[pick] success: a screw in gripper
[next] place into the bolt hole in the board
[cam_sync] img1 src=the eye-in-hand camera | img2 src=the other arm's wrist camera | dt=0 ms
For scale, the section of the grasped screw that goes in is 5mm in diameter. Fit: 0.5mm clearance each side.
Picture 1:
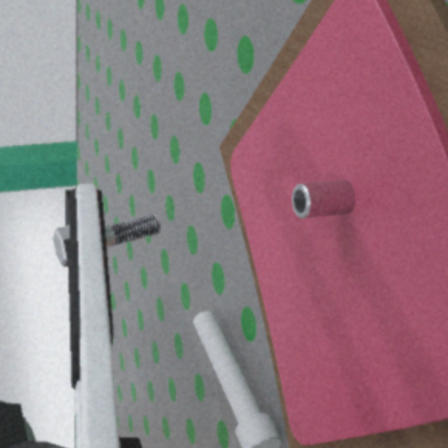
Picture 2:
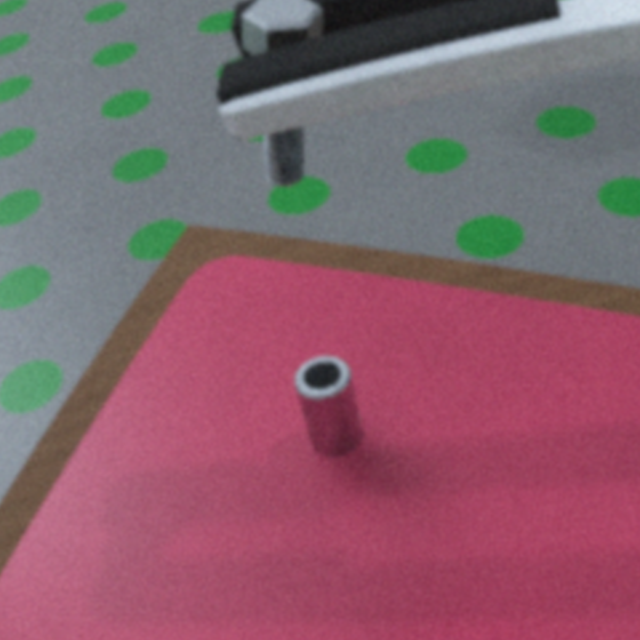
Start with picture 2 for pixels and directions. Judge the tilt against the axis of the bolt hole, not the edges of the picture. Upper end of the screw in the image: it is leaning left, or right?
right

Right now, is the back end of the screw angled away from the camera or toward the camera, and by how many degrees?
Toward the camera, 3 degrees

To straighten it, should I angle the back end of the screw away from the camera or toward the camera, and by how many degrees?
Away from the camera, 3 degrees

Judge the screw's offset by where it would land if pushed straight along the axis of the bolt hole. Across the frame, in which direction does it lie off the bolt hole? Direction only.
right

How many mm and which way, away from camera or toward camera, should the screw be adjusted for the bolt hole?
2.0 mm away from the camera.
